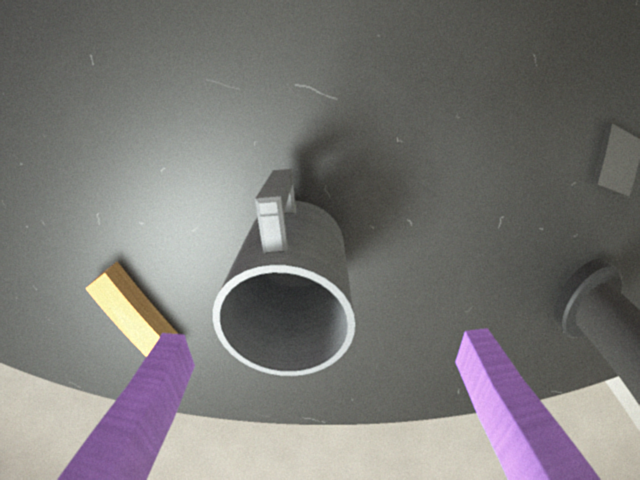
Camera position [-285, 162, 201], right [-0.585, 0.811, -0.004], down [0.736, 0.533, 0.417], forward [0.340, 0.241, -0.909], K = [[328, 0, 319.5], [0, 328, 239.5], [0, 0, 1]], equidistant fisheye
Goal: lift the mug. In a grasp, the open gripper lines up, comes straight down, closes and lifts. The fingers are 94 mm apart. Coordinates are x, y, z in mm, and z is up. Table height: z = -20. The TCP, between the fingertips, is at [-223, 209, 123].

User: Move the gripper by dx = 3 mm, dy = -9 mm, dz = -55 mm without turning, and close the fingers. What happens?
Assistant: It slips out as the fingers close.

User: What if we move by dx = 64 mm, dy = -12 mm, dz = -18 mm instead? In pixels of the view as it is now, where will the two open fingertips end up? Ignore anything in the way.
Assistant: [139, 381] and [323, 394]

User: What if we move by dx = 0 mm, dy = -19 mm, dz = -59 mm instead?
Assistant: [196, 248] and [391, 246]

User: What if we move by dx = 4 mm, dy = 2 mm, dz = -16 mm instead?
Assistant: [202, 331] and [443, 327]
